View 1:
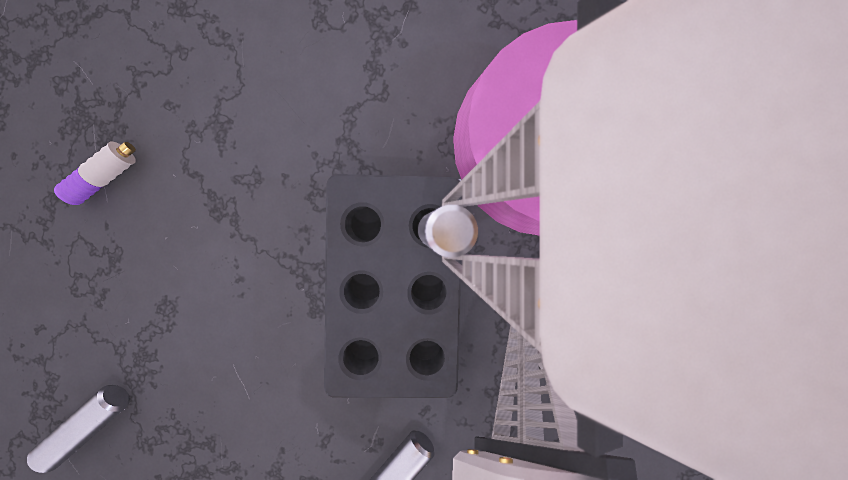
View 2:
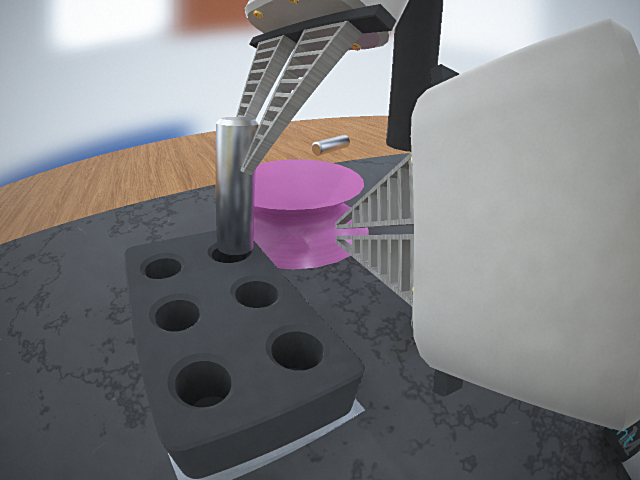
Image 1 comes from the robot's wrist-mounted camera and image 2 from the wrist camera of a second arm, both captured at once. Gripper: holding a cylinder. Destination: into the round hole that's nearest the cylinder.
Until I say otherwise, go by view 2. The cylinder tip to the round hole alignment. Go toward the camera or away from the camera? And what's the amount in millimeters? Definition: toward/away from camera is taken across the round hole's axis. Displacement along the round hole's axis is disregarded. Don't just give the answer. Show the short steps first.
Tip at (235,249), round hole at (229,250)
Gap along the axis ≈ 1.6 mm
Pushed straight in, it lands at (235,251)
Its miss has a component of 1.1 px toward the camera
Scale that way ≈ 1.01 px/mm
Offset = 1.1 / 1.01 = 1.1 mm
Final answer: Away, 1.1 mm

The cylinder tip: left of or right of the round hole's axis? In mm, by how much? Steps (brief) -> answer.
Tip at (235,249), round hole at (229,250)
Gap along the axis ≈ 1.6 mm
Pushed straight in, it lands at (235,251)
Its miss has a component of 5.9 px right
Scale that way ≈ 1.94 px/mm
Offset = 5.9 / 1.94 = 3.0 mm
Final answer: Right, 3.0 mm

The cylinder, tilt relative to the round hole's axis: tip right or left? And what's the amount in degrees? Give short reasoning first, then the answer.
Tip at (235,249)
50 mm back along its center line: (236,150)
If it were straight, that would be at (234,151)
The difference has a component of 1.5 px right
At about 2.24 px/mm, that's 1.5 / 2.24 = 0.7 mm
Its tail end leans asin(0.7 / 50) = 1° that way, so its tip points left
Final answer: Left, 1 degree
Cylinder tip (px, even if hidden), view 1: (435,229)
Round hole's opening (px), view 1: (430,225)
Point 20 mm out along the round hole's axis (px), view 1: (433,226)
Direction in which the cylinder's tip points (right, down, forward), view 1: [-0.06, -0.03, 1.00]
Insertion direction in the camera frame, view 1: [-0.04, -0.04, 1.00]
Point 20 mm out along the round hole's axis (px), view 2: (228,215)
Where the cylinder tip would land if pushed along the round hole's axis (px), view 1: (435,229)

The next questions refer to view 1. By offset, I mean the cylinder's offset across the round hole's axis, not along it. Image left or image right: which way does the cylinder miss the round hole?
Image right
